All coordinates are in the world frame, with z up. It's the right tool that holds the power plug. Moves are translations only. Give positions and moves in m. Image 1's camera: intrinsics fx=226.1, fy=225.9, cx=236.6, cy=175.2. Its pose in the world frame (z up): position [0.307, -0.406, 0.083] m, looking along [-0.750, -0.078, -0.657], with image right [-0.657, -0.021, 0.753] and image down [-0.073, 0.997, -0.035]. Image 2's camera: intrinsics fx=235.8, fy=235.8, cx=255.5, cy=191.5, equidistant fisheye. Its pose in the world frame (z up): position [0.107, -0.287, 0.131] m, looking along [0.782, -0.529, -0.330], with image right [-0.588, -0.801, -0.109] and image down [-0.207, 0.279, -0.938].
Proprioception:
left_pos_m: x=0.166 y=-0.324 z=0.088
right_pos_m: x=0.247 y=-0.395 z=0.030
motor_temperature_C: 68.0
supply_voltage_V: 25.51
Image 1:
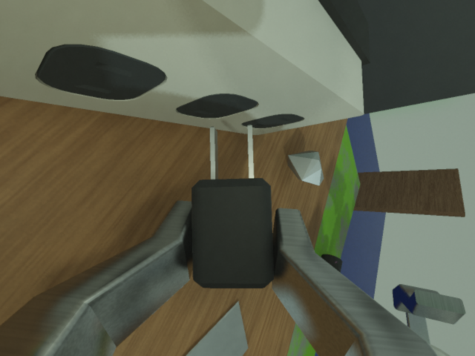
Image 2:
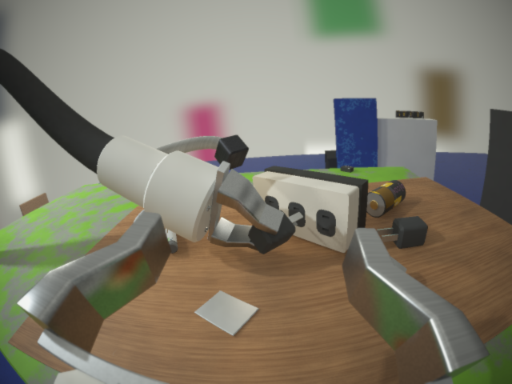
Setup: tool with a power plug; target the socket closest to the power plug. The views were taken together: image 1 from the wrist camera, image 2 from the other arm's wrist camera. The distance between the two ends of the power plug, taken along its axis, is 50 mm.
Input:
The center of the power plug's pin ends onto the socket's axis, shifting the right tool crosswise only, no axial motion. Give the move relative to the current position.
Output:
x=0.006 y=0.001 z=0.000

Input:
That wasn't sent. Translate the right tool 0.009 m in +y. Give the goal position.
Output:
x=0.247 y=-0.386 z=0.030
